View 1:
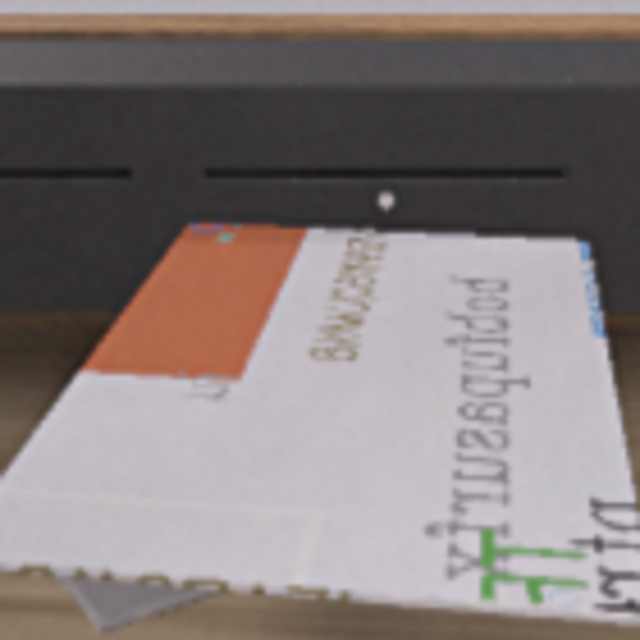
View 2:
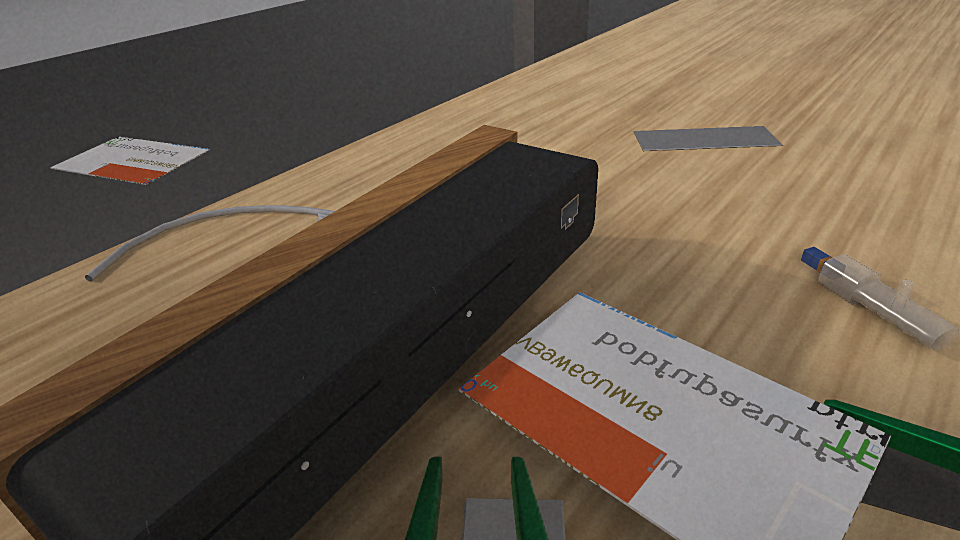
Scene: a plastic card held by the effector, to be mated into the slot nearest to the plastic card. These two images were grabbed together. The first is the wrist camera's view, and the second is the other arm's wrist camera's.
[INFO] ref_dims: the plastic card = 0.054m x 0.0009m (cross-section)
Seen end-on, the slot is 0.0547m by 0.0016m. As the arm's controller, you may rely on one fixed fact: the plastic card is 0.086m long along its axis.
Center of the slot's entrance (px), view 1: x=386, y=174
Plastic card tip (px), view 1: x=384, y=235
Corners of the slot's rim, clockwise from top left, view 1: x=210, y=169, x=563, y=169, x=563, y=179, x=210, y=179
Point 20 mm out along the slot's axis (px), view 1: x=395, y=215
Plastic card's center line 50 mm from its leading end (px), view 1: x=342, y=389
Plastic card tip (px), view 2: x=524, y=336
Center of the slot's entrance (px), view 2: x=467, y=303
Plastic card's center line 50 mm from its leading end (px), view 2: x=686, y=426
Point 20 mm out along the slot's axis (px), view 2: x=523, y=326
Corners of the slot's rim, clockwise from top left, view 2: x=411, y=352, x=514, y=259, x=514, y=263, x=411, y=356
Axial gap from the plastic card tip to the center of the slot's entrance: 21.2 mm
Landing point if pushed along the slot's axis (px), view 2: x=465, y=312
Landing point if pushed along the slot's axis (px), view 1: x=376, y=190
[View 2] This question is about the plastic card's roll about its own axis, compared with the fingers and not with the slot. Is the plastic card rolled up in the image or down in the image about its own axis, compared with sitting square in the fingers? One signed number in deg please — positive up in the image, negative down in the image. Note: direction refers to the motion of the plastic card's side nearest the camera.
0
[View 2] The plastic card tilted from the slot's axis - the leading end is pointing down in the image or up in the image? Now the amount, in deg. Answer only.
Up, 6°
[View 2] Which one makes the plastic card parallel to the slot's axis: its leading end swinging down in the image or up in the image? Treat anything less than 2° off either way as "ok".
Down
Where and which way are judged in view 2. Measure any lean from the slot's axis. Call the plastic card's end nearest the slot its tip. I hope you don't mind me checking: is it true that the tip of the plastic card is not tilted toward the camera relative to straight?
Yes
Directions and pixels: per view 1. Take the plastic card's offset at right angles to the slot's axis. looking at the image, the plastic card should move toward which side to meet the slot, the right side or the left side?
the right side
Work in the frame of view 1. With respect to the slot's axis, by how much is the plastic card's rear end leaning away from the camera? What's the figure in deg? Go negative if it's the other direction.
-2
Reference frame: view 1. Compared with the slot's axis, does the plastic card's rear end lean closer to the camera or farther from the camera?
Closer
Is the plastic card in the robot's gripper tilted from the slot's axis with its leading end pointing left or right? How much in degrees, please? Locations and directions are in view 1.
Right, 8°
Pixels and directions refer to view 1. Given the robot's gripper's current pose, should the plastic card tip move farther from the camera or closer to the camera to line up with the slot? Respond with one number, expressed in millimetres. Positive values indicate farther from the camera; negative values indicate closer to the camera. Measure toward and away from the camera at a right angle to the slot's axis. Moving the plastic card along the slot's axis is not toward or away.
-2.0
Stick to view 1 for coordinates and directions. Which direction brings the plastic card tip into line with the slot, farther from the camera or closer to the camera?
Closer
